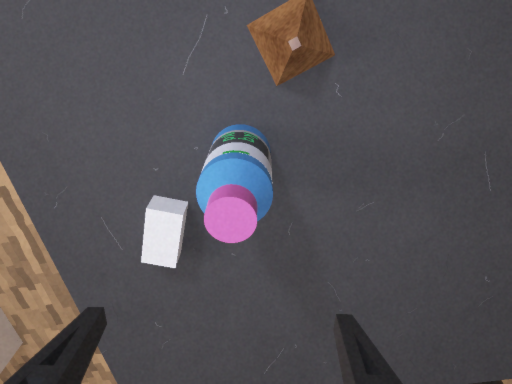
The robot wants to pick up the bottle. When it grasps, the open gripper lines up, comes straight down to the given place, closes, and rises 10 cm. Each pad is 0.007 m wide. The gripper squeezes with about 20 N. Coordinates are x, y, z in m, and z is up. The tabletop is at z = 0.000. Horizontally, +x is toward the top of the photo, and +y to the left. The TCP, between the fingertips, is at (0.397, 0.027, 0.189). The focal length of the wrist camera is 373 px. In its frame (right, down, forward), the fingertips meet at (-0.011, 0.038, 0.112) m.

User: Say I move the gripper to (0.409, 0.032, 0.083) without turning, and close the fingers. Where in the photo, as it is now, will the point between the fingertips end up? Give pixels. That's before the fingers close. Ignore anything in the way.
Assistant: (230, 157)

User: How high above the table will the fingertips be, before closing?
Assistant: 0.083 m

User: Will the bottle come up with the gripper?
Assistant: No.

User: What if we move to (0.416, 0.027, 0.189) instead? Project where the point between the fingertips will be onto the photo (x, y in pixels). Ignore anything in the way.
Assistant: (217, 269)

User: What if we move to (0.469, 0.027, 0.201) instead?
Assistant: (197, 82)
